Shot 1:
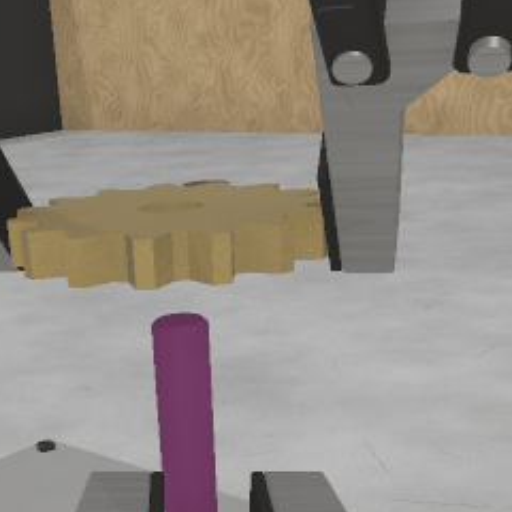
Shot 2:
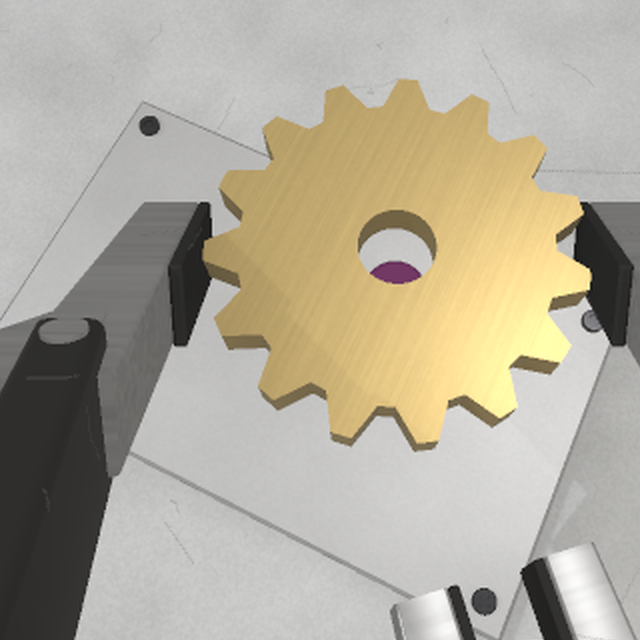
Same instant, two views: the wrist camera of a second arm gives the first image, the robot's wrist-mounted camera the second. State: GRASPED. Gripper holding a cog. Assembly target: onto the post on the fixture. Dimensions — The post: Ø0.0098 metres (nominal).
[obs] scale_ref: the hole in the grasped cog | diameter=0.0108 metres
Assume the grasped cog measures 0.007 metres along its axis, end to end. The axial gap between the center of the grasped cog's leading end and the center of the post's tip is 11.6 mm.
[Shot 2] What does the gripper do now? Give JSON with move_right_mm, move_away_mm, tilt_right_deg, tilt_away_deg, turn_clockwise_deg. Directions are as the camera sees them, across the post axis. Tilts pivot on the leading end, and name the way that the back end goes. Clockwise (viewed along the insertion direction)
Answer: {"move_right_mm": 0.5, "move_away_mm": 0.1, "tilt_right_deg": 0, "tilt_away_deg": 0, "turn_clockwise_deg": 0}
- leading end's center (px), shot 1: (172, 250)
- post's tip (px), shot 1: (179, 319)
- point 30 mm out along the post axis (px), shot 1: (168, 133)
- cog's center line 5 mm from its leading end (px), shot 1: (171, 219)
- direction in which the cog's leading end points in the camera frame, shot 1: [0.06, 0.91, 0.41]
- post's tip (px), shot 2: (395, 288)
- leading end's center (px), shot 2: (395, 263)
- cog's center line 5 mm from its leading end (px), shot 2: (396, 251)
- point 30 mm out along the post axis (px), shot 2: (404, 214)
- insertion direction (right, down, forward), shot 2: [0.00, 0.40, 0.92]
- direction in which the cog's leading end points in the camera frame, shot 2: [-0.01, 0.40, 0.92]
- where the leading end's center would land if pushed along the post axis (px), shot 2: (392, 288)
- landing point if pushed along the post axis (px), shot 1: (176, 319)
